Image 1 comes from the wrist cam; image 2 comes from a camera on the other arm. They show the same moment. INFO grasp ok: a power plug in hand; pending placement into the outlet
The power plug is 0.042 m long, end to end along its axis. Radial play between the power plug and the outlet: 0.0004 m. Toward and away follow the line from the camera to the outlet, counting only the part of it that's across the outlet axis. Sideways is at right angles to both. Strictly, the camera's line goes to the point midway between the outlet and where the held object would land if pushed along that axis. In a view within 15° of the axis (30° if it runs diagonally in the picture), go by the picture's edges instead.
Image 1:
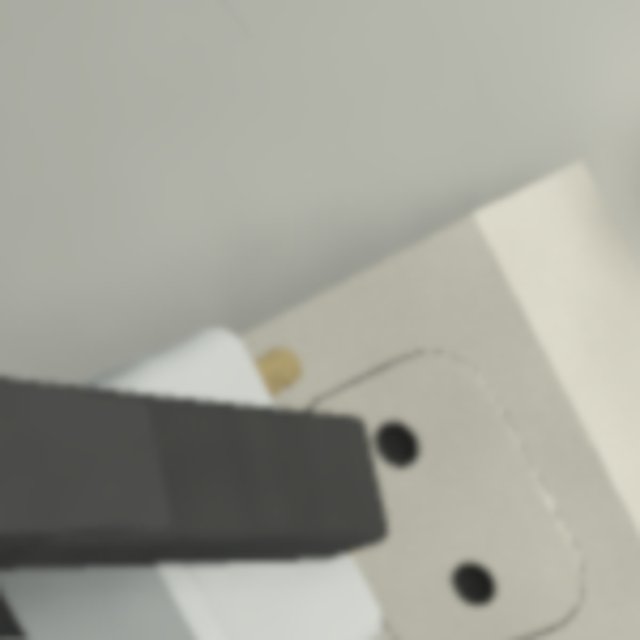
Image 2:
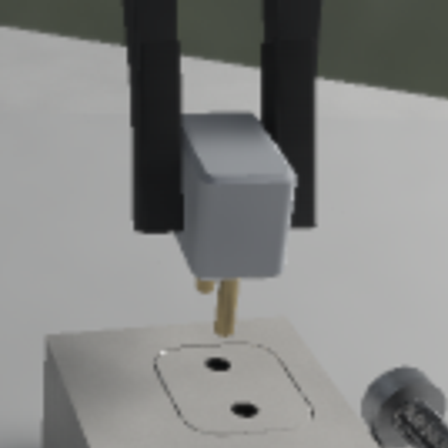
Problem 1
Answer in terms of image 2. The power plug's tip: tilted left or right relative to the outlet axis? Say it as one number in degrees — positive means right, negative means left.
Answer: 0
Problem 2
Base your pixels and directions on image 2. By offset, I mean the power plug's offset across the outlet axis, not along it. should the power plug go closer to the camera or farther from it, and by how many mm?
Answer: closer to the camera, 13.1 mm
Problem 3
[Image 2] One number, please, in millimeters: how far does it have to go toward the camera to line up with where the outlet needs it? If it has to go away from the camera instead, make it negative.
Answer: +13.1 mm
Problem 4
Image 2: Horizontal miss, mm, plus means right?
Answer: -5.4 mm
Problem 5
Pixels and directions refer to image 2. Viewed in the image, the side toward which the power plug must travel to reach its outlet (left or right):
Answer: Right
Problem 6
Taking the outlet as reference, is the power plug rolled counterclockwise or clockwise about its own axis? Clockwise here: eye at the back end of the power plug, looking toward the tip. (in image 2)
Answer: Clockwise
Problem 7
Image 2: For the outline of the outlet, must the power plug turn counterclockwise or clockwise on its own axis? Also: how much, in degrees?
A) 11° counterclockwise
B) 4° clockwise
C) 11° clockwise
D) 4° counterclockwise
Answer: D
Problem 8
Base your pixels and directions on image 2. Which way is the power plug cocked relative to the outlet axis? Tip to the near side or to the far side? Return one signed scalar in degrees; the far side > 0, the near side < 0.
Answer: 2
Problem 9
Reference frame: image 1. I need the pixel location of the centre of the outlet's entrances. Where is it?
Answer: (435, 515)
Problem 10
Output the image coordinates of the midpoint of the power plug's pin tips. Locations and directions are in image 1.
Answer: (326, 442)
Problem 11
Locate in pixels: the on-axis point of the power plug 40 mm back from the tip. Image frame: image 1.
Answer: (107, 604)
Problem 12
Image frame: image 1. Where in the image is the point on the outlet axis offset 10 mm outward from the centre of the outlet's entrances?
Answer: (397, 547)
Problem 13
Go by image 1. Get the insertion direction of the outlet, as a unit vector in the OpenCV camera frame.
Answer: [0.31, -0.38, 0.87]
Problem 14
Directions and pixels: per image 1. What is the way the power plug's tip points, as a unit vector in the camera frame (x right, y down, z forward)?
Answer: [0.30, -0.40, 0.86]
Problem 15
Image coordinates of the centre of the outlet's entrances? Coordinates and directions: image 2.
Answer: (231, 386)
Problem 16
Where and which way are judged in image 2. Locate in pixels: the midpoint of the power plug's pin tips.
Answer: (213, 311)
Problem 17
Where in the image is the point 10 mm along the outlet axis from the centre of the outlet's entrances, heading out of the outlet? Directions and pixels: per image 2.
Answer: (235, 347)
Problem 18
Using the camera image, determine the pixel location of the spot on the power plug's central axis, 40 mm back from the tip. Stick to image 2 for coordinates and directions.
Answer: (230, 149)
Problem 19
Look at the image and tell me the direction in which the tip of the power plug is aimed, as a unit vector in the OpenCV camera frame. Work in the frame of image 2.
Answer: [0.01, 0.86, 0.51]
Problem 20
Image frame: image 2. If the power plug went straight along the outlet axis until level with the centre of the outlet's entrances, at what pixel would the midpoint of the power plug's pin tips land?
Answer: (209, 354)
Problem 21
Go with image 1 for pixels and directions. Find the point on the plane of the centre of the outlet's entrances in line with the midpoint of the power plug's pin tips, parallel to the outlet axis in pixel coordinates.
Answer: (374, 410)
